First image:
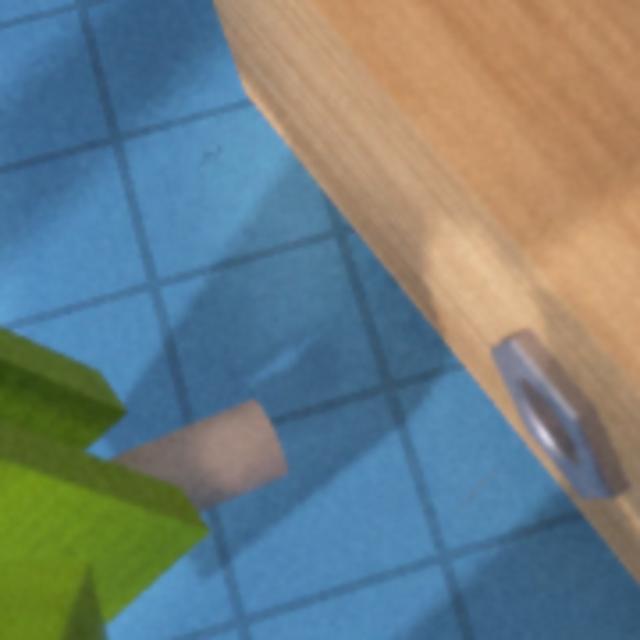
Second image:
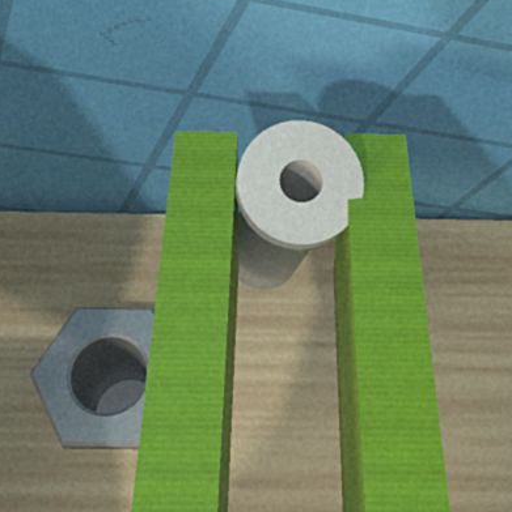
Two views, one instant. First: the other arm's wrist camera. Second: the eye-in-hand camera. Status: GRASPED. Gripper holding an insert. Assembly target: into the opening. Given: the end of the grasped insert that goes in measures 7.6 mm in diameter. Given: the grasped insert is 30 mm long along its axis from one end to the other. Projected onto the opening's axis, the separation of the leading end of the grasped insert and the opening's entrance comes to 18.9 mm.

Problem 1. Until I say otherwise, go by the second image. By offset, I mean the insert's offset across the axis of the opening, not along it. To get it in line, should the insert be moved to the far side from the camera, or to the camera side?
To the camera side, 3 mm.
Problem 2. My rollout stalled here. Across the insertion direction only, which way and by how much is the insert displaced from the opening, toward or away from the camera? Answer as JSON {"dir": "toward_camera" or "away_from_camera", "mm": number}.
{"dir": "away_from_camera", "mm": 3}
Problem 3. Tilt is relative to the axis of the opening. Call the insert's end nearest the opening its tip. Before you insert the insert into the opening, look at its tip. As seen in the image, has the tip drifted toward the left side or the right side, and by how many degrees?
The left side, 3 degrees
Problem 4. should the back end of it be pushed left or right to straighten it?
left
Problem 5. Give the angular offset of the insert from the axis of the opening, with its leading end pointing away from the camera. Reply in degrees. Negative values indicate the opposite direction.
9
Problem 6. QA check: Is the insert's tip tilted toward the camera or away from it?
The tip is tilted 9° away from the camera.
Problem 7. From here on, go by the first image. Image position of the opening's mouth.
[547, 423]
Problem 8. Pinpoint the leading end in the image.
[269, 437]
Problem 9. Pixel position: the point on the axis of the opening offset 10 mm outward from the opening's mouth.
[450, 486]
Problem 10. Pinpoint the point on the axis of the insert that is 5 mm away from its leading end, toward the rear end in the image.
[218, 459]
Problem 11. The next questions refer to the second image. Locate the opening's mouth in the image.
[108, 373]
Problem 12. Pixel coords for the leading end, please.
[263, 253]
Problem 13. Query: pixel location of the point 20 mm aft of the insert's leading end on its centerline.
[285, 210]
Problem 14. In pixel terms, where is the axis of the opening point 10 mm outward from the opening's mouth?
[97, 352]
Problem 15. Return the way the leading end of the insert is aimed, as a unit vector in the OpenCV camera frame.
[-0.14, 0.37, 0.92]
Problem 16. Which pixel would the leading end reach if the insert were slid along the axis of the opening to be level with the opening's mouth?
[263, 305]
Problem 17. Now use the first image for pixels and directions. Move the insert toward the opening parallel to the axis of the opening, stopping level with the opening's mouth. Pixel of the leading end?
[443, 329]
